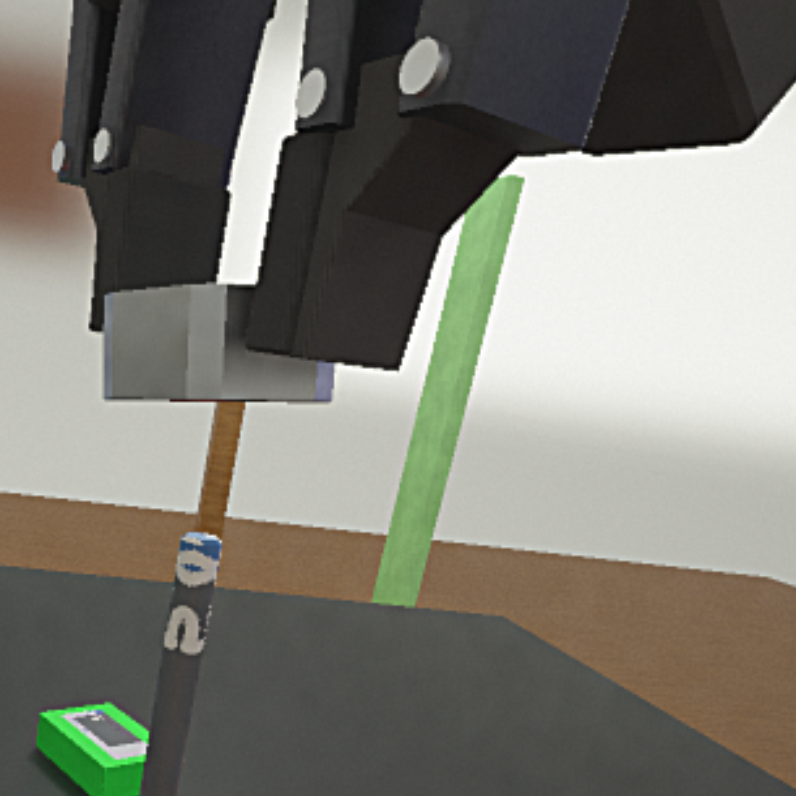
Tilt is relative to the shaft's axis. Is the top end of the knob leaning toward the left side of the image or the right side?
Left side

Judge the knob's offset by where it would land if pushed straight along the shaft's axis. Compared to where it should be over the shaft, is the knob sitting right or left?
left

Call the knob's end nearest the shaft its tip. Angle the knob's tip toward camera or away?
away
